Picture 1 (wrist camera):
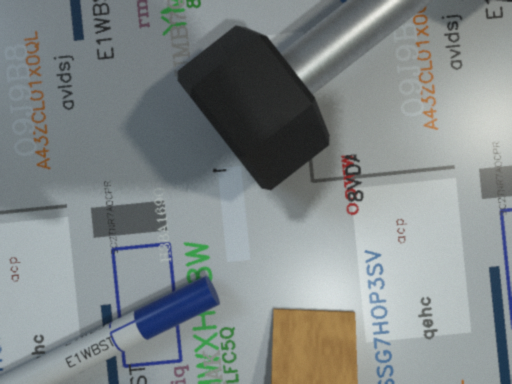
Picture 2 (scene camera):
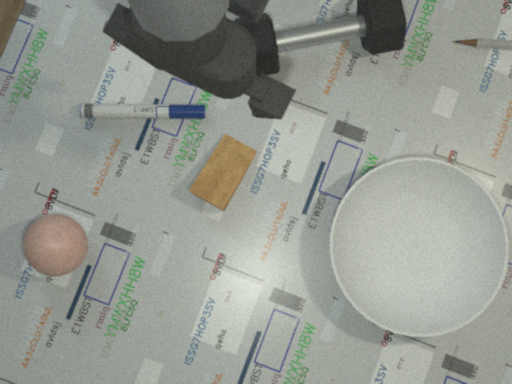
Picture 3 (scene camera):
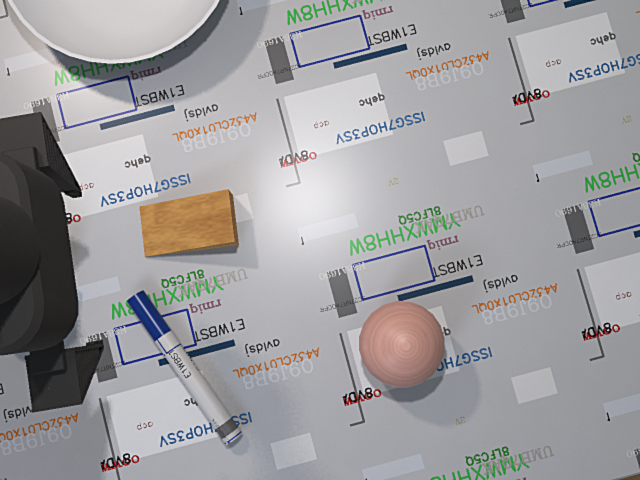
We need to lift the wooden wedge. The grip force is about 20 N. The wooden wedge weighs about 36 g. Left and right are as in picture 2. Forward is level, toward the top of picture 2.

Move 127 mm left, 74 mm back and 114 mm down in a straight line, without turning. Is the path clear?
Yes
